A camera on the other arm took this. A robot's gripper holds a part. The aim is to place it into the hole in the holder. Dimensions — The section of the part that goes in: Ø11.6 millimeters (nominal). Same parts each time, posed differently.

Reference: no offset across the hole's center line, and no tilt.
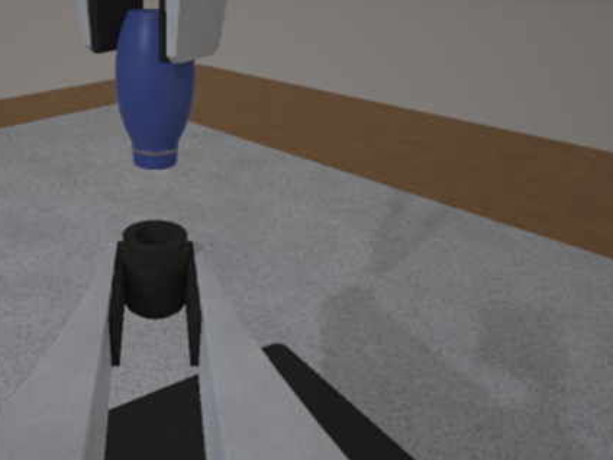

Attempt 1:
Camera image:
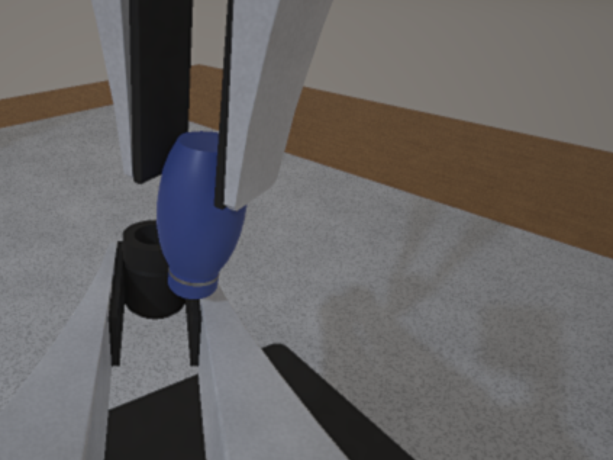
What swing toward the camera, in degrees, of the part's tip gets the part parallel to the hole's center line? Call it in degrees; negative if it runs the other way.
2.1
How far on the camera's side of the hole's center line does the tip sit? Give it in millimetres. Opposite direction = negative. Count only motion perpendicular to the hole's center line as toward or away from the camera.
26
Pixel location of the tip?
[192, 284]
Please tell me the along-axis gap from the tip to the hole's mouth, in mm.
0
